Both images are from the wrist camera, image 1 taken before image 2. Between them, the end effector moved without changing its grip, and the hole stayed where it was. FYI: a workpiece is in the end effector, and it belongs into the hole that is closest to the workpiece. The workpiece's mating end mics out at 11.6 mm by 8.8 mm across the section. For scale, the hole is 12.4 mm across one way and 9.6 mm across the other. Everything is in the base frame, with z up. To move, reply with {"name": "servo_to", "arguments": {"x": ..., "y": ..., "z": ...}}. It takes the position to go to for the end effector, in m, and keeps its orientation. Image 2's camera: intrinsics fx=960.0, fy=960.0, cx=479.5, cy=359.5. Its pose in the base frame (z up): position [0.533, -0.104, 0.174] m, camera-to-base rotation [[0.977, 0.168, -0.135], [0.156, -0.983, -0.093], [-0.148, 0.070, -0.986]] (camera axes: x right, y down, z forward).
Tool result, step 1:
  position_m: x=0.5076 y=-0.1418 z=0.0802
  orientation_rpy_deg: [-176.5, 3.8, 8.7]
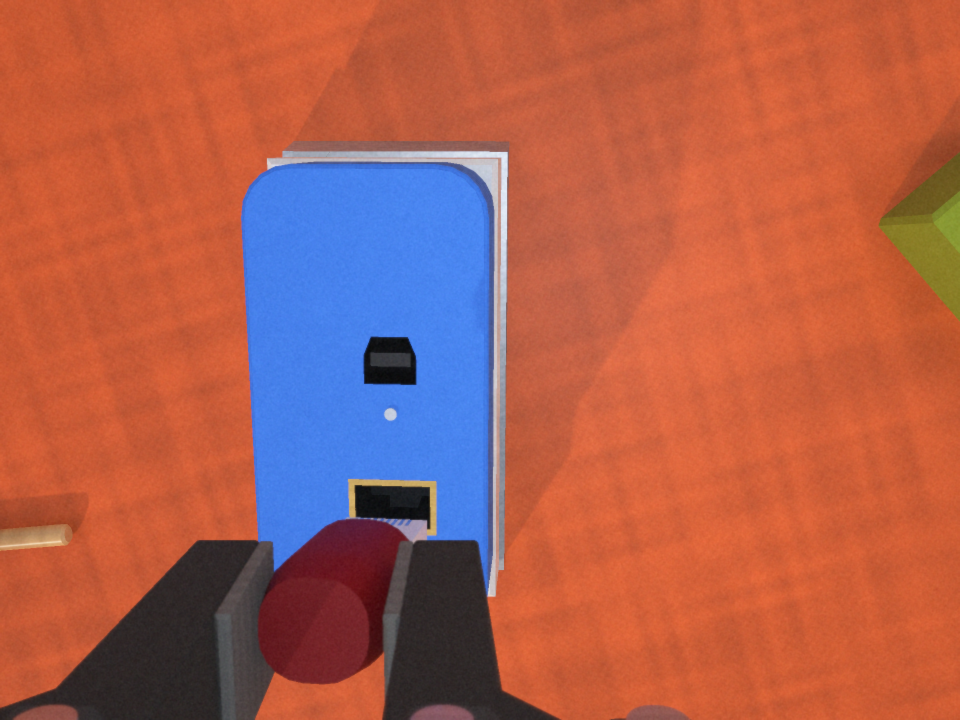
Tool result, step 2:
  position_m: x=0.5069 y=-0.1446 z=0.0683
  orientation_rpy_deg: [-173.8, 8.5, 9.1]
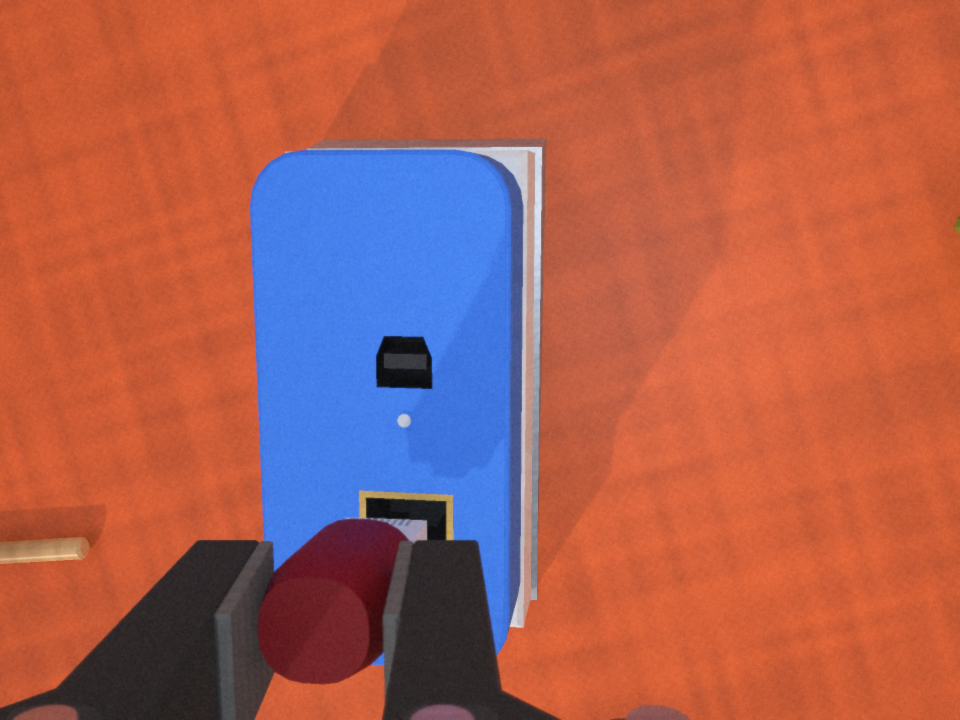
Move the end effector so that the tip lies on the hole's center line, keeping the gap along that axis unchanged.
{"name": "servo_to", "arguments": {"x": 0.5079, "y": -0.1445, "z": 0.0683}}
